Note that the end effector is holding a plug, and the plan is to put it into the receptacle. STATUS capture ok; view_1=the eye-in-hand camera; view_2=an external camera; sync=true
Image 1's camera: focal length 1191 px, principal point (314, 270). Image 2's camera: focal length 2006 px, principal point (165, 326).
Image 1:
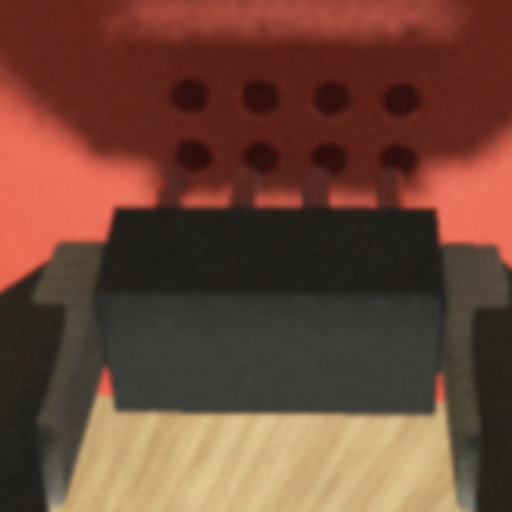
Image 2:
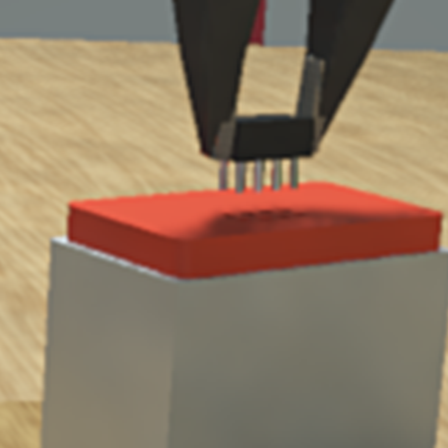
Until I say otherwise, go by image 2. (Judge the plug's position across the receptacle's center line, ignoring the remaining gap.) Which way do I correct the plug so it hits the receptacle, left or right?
right
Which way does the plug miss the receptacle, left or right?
left
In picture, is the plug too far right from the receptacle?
No
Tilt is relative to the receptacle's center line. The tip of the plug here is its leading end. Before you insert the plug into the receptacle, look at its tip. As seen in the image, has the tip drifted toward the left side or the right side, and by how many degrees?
The right side, 2 degrees
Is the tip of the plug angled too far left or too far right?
Too far right
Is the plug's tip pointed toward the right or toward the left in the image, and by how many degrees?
Toward the right, 2°
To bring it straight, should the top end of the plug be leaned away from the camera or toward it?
Lean it 3 degrees toward the camera.
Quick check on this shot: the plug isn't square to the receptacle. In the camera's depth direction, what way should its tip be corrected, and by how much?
Away from the camera, 3°
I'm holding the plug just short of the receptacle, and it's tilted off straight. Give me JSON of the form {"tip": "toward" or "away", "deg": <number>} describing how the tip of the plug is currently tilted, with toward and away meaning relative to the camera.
{"tip": "toward", "deg": 3}
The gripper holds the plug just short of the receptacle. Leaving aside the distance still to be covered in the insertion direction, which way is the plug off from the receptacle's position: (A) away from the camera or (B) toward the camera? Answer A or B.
A
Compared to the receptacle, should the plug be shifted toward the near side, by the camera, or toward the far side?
Toward the near side, 5.0 mm.
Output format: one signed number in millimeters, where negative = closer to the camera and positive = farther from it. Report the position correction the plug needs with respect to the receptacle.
-5.0
